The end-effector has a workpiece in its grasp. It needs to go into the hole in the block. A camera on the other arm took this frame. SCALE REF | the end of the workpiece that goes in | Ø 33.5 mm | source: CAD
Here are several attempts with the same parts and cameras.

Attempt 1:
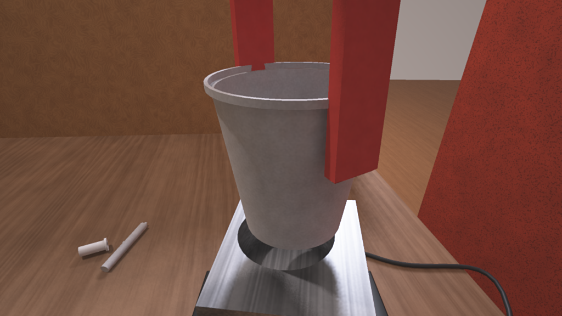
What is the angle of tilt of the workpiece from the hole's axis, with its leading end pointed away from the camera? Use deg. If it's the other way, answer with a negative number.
0
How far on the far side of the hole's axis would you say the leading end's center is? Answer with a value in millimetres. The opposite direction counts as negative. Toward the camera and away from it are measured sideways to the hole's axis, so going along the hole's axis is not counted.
-4.6
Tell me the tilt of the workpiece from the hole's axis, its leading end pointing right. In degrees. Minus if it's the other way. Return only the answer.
0
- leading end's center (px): [293, 216]
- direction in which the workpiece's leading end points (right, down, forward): [0.01, 0.89, 0.45]
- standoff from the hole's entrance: 11.4 mm

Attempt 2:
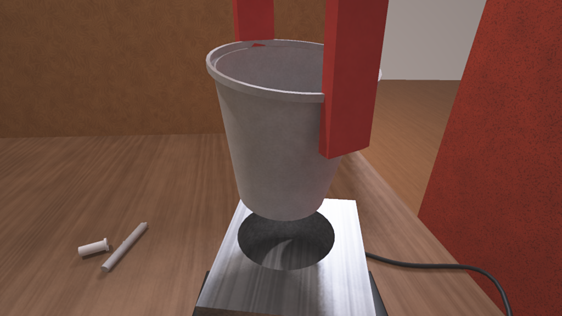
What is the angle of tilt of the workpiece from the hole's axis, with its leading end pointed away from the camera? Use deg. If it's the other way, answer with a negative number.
+8
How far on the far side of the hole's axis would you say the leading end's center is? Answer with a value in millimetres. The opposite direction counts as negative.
+6.9
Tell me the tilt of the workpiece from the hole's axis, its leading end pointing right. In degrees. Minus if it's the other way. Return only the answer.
-5
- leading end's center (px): [281, 189]
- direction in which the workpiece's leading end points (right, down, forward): [-0.07, 0.82, 0.57]
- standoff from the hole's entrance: 15.6 mm

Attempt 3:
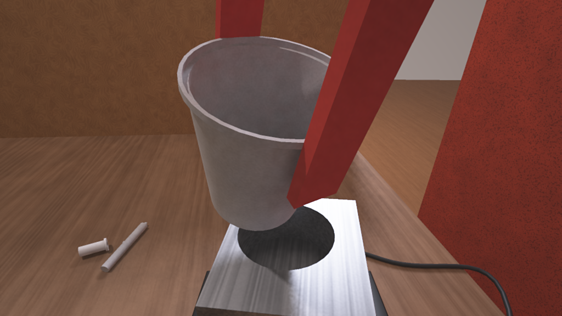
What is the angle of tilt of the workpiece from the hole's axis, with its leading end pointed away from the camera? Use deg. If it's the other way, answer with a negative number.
+19
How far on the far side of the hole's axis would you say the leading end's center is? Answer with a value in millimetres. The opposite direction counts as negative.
+5.6
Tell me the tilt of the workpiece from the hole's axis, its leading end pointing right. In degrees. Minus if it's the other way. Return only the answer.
-10
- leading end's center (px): [255, 192]
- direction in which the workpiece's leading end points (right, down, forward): [-0.18, 0.69, 0.70]
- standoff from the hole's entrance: 15.4 mm

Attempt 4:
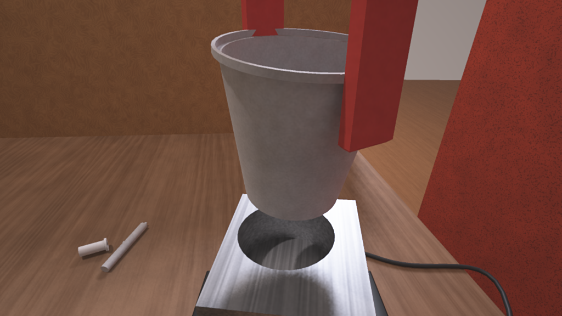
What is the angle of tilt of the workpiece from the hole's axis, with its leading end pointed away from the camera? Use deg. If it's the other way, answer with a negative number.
+6
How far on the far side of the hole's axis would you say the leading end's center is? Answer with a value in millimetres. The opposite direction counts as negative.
+1.2
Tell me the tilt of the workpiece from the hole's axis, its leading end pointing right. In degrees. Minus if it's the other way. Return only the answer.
-4
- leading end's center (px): [291, 187]
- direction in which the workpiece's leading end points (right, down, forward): [-0.06, 0.84, 0.55]
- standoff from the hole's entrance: 19.9 mm

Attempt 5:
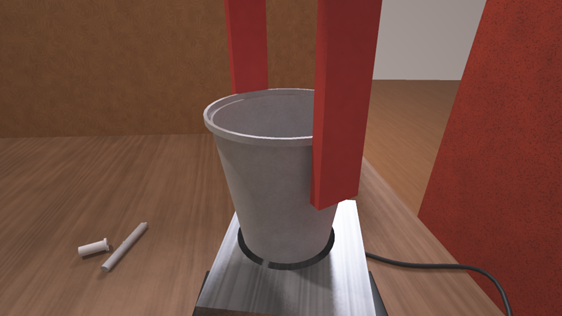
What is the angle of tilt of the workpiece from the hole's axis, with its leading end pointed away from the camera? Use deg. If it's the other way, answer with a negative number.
0
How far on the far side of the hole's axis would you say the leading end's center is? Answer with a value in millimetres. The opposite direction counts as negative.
0.0
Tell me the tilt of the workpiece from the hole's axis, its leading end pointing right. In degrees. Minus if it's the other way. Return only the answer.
0
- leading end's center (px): [286, 230]
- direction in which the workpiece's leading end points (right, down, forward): [0.01, 0.89, 0.45]
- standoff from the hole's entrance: 0.7 mm

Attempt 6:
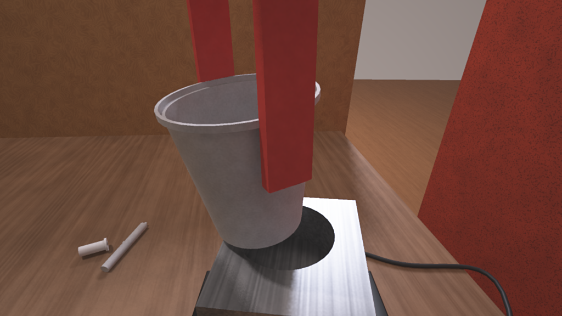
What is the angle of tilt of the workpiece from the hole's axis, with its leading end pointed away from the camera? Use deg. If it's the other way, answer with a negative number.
+2
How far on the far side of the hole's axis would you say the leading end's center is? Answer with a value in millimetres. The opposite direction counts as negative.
+3.5
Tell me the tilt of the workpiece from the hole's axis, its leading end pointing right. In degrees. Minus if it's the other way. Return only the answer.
+5
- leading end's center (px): [259, 216]
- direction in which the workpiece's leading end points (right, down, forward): [0.09, 0.87, 0.49]
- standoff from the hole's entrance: 5.4 mm

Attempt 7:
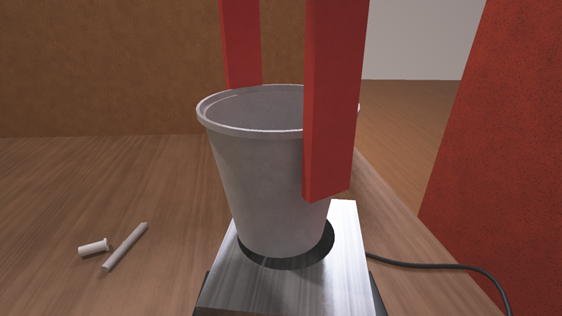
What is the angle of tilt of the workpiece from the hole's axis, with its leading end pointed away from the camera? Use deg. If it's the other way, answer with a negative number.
0
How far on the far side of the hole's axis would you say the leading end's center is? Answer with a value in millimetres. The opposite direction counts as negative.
+1.1
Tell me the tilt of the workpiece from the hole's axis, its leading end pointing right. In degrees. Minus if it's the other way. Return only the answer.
0
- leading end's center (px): [280, 225]
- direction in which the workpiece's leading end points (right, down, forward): [0.01, 0.89, 0.45]
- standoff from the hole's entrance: 2.2 mm

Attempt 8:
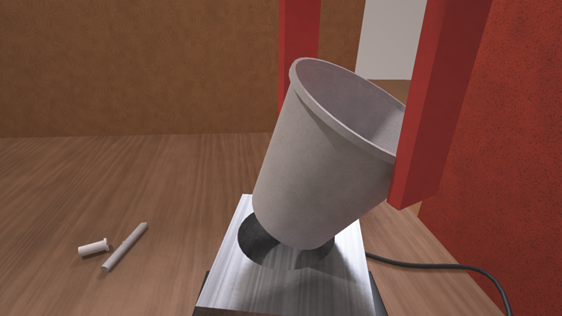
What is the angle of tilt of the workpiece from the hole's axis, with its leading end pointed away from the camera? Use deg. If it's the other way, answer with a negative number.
+10
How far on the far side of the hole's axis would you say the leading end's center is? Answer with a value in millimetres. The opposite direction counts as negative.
+1.4
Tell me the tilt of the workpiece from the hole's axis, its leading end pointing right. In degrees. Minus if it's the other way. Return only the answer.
-26
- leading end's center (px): [292, 210]
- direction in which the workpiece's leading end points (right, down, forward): [-0.43, 0.72, 0.55]
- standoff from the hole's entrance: 9.2 mm
